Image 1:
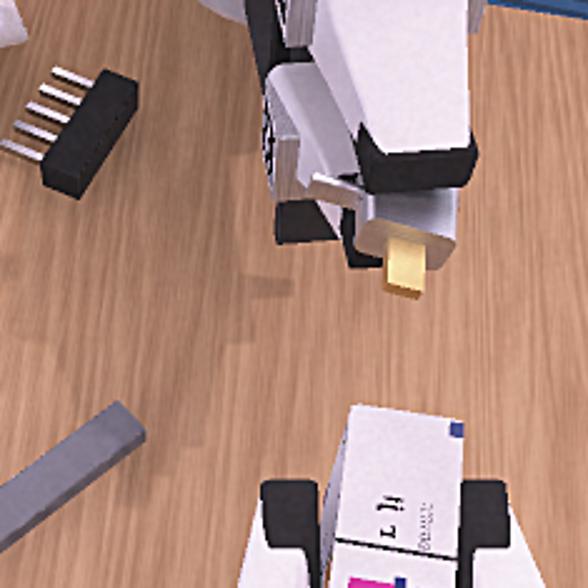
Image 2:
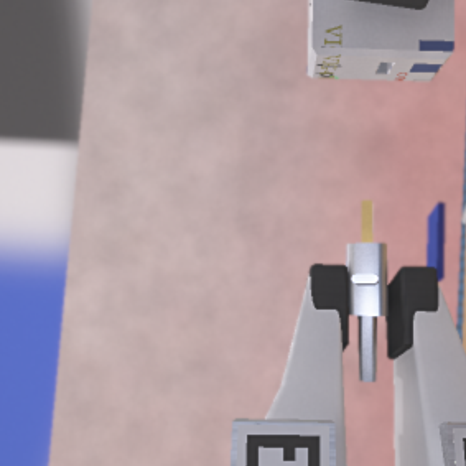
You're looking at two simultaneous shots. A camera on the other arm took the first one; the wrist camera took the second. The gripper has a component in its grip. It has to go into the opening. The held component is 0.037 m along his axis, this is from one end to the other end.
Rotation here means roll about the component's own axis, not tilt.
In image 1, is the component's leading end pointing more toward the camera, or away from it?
Toward
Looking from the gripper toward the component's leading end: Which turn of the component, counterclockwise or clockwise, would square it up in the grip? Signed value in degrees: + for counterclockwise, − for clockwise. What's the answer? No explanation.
-12
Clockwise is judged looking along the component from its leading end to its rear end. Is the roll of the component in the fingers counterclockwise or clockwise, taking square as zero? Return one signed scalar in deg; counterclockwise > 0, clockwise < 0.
-12
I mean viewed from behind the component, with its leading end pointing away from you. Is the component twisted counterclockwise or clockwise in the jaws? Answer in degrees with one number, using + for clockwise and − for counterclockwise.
-12
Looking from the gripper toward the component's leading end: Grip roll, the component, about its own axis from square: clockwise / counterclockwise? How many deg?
12° counterclockwise
